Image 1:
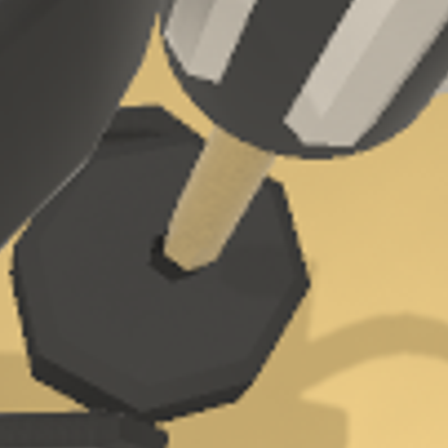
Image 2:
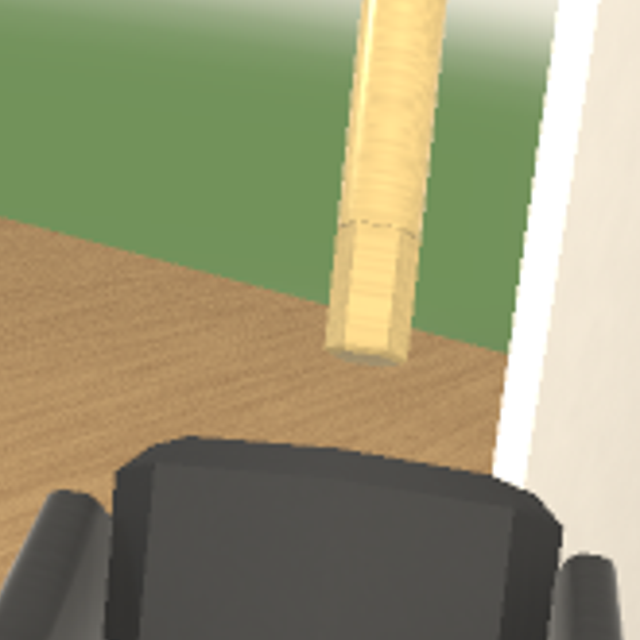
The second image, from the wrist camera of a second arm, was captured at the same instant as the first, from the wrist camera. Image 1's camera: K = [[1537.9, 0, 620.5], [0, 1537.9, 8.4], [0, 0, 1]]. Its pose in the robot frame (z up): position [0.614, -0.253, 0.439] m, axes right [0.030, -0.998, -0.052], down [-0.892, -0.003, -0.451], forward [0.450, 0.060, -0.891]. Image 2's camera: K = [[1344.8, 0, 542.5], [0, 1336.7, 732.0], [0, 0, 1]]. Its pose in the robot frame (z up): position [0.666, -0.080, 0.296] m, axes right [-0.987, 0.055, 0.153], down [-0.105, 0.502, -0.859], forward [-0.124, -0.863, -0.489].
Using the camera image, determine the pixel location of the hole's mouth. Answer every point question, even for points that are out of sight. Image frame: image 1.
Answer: (177, 254)
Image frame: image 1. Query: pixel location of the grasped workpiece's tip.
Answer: (191, 244)
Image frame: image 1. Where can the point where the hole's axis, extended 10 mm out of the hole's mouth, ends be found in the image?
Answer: (188, 231)
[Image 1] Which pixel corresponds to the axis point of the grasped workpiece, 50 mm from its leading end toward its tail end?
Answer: (270, 94)
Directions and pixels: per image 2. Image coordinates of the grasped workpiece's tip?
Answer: (365, 359)
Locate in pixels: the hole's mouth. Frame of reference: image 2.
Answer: (338, 470)
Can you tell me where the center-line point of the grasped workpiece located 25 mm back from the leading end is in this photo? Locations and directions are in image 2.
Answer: (399, 47)
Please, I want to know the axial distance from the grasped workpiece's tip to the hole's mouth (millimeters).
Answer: 9 mm
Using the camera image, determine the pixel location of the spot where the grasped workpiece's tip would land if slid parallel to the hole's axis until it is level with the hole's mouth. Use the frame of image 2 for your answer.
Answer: (353, 472)
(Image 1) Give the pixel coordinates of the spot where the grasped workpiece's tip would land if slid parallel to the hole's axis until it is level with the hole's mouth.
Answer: (180, 265)
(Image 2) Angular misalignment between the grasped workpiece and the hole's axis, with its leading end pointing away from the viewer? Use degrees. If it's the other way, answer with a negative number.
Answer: 0
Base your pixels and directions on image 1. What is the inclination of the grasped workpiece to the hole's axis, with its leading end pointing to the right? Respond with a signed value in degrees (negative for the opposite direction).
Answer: 0
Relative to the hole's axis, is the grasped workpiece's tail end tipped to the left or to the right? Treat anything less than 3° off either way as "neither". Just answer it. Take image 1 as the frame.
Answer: neither
